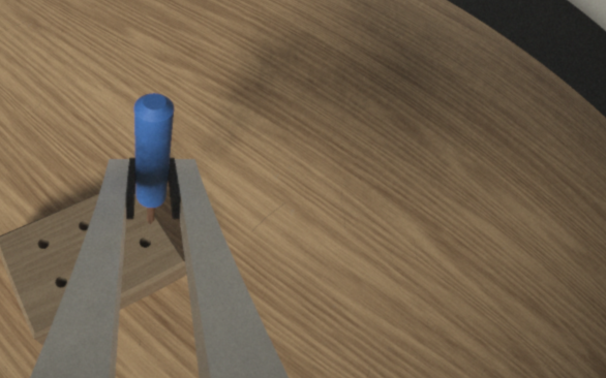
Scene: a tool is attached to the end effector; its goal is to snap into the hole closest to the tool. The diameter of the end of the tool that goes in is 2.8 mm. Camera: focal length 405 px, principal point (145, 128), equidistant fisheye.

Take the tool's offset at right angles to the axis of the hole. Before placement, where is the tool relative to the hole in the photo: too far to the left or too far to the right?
It's too far to the right.
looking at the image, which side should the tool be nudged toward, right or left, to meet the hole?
left
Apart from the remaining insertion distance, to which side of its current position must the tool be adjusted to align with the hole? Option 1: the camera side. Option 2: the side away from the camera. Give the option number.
1
